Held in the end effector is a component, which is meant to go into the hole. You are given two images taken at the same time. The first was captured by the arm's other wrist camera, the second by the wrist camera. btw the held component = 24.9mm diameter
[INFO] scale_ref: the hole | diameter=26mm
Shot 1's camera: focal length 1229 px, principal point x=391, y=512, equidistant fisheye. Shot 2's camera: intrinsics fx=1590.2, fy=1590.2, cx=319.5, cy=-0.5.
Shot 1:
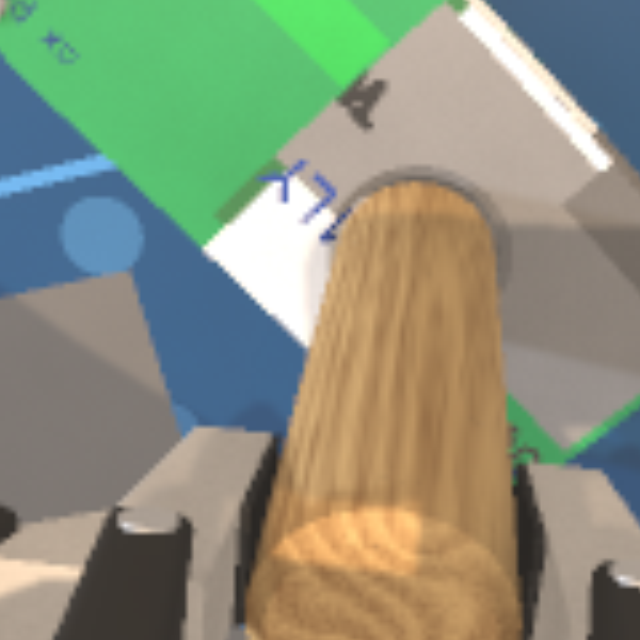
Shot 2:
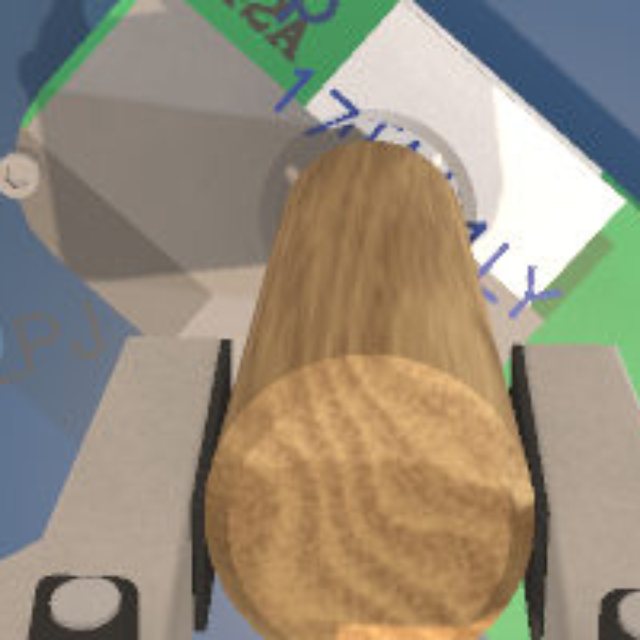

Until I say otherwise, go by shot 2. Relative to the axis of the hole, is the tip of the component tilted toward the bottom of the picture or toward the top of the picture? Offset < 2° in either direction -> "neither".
neither
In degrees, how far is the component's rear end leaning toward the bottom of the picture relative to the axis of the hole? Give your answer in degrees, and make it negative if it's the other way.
0
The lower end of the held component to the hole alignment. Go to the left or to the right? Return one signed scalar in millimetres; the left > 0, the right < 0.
0.6
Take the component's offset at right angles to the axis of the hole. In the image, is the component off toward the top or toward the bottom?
Bottom
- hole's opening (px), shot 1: x=419, y=254
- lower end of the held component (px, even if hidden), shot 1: x=416, y=253
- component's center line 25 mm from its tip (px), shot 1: x=410, y=313
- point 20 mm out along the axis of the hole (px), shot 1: x=415, y=301
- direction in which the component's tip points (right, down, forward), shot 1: [0.05, -0.53, 0.85]
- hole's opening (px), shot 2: x=368, y=216
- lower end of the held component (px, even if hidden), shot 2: x=372, y=228
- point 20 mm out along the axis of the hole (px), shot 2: x=367, y=251
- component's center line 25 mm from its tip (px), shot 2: x=371, y=274
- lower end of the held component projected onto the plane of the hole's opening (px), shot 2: x=372, y=224
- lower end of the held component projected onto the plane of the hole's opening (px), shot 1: x=416, y=248
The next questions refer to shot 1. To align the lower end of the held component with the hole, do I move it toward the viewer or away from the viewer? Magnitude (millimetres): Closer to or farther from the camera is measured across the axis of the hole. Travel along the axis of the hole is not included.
1.1 mm away
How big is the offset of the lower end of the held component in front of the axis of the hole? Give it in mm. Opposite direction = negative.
1.1
